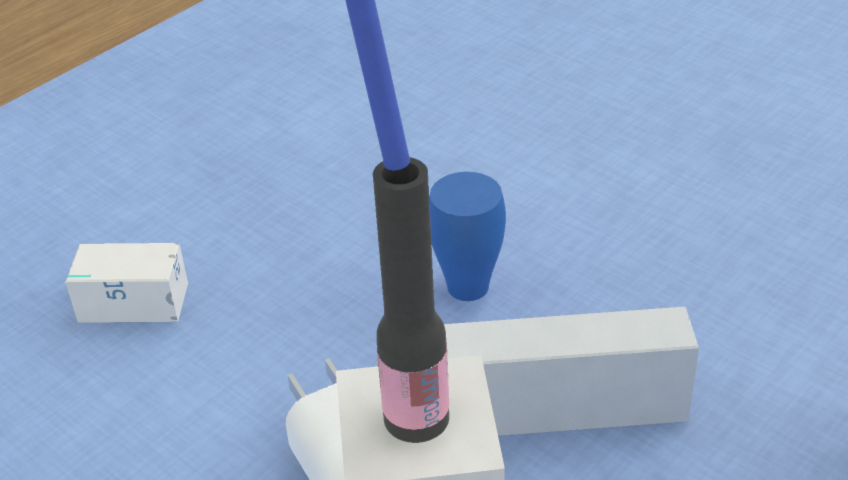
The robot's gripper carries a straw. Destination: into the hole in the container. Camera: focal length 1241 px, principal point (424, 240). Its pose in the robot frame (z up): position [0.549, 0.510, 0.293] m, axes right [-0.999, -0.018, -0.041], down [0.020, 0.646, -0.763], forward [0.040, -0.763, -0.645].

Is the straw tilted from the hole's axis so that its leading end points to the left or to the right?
Right

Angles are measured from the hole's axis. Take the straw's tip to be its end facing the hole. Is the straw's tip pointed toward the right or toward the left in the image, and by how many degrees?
Toward the right, 7.4°

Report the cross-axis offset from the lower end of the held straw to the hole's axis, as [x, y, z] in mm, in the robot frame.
[-0.4, 0.4, 0.0]

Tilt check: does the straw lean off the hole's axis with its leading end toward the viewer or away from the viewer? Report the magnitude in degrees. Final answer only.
Toward, 1.8°

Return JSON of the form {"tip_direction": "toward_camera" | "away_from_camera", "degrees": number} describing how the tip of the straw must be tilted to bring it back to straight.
{"tip_direction": "away_from_camera", "degrees": 1.8}

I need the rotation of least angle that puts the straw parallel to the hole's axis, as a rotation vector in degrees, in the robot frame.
[-1, -8, 0]

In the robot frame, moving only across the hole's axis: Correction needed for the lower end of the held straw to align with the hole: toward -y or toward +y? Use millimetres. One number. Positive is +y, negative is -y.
+0.4

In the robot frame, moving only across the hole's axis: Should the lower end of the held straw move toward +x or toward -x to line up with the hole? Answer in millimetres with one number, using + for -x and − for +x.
+0.4
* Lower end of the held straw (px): (397, 162)
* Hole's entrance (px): (400, 172)
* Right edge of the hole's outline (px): (419, 171)
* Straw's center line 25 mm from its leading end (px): (366, 27)
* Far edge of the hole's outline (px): (399, 161)
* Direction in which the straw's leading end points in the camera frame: [0.17, 0.77, 0.62]
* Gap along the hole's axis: 1.8 mm
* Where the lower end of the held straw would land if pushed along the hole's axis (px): (397, 171)
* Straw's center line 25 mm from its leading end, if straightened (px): (387, 27)
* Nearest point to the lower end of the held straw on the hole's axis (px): (399, 163)
